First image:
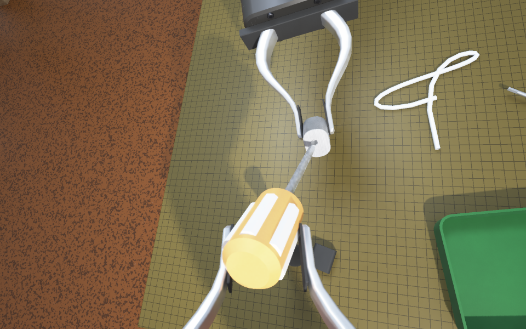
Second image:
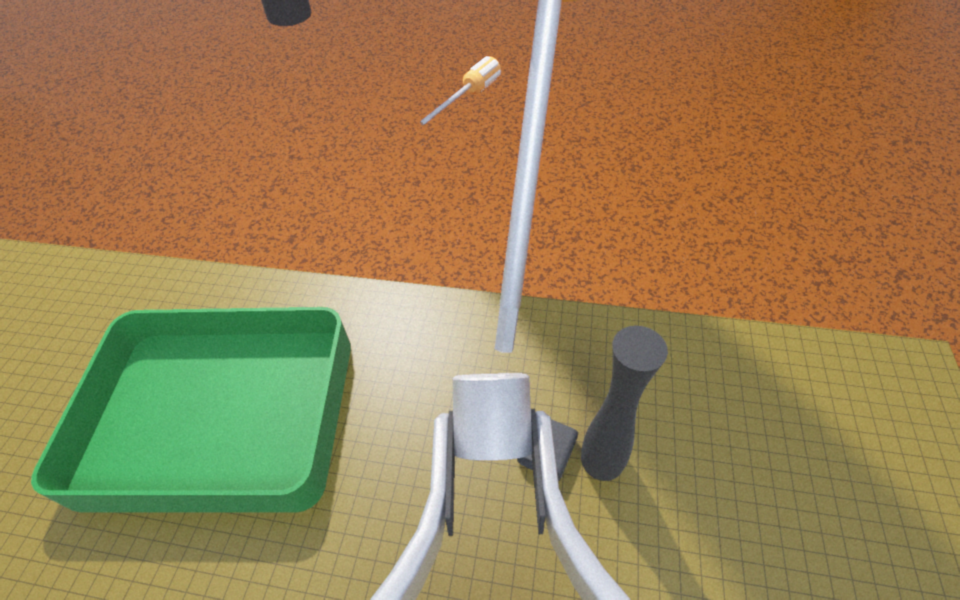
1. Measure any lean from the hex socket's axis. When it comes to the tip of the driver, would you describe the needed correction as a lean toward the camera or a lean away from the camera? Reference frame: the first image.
Toward

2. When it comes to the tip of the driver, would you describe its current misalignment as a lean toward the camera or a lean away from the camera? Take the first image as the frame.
Away

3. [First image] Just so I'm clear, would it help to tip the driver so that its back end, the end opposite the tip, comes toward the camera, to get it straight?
No

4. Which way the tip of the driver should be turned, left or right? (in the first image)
It should be turned to the left.

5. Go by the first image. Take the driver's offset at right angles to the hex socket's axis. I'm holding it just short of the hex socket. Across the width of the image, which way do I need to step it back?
To the right.
